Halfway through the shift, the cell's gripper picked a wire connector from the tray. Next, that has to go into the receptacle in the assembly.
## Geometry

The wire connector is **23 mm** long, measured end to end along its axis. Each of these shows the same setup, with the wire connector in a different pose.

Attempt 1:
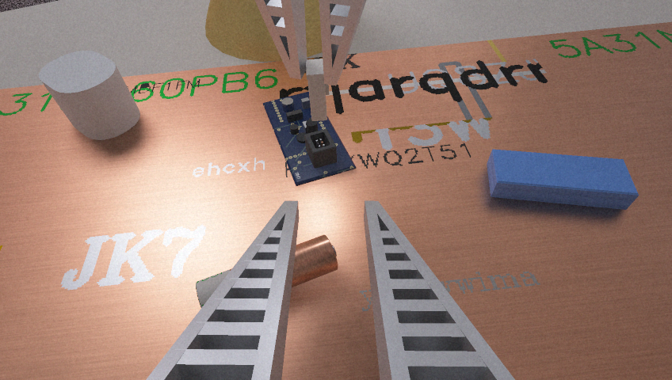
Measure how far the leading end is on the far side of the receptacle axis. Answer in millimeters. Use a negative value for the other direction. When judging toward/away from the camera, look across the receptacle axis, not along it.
-2.9

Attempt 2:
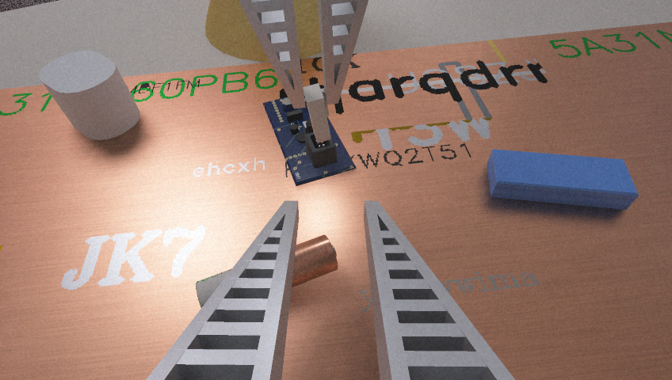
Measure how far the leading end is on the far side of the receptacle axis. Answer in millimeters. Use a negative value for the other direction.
-4.3

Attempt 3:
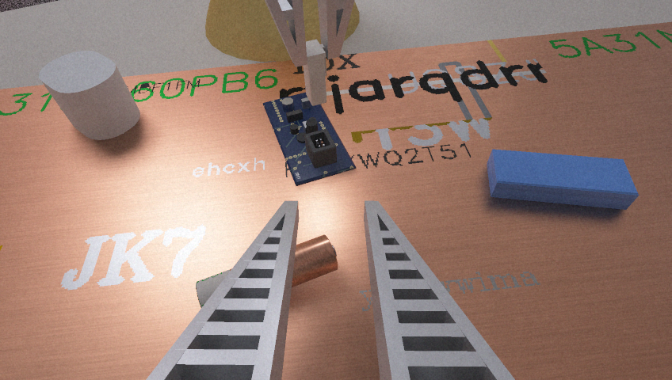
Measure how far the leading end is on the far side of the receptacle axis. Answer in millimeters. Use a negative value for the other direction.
0.0
